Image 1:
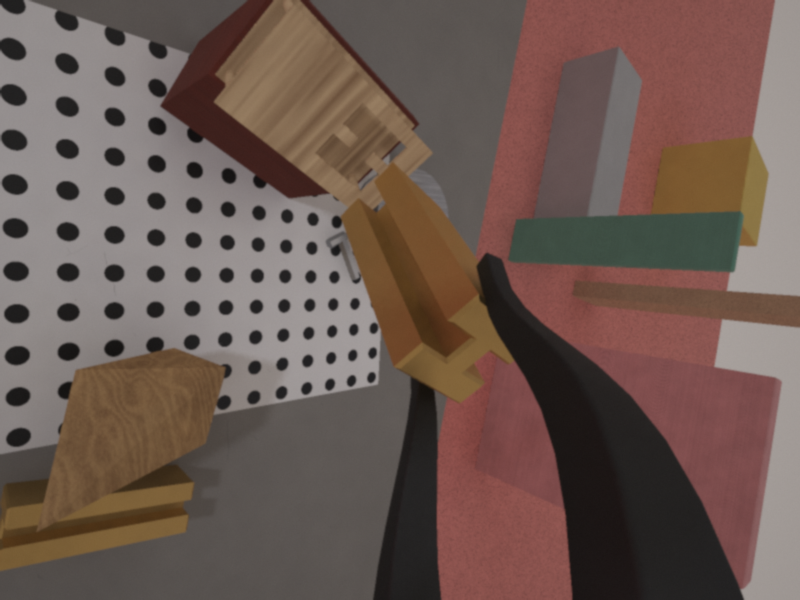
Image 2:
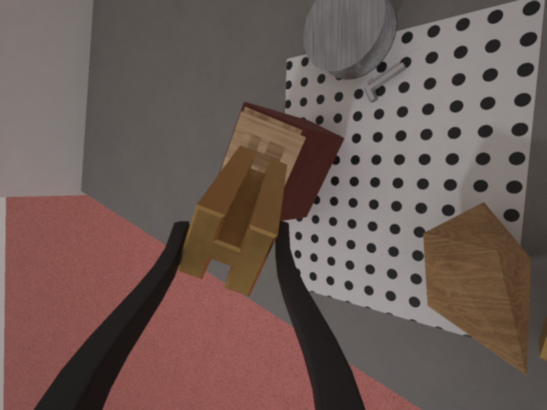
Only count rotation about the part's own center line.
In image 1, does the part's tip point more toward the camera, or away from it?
Away
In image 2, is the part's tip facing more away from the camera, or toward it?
Away
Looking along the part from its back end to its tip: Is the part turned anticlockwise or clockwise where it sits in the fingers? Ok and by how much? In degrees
21 degrees clockwise
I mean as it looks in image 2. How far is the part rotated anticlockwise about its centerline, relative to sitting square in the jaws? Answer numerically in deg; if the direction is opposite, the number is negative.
-21
